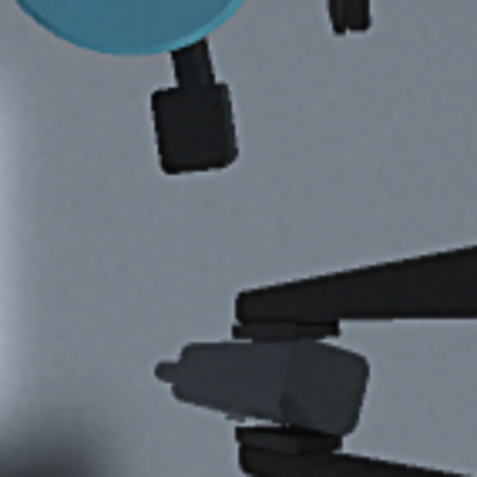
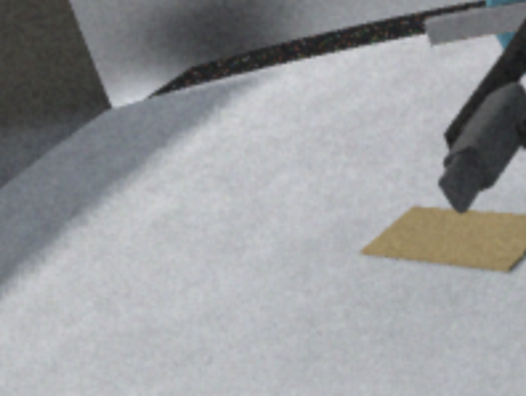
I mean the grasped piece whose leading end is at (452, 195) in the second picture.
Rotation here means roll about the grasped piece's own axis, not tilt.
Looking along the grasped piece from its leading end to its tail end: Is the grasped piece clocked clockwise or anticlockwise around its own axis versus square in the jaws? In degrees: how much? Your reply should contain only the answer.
anticlockwise, 17 degrees
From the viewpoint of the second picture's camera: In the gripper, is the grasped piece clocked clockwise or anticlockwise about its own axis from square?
anticlockwise
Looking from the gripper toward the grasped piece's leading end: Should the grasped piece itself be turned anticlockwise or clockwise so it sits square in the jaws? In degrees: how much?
anticlockwise, 17 degrees
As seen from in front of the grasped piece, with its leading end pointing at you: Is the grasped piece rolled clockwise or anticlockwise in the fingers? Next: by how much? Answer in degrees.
anticlockwise, 17 degrees
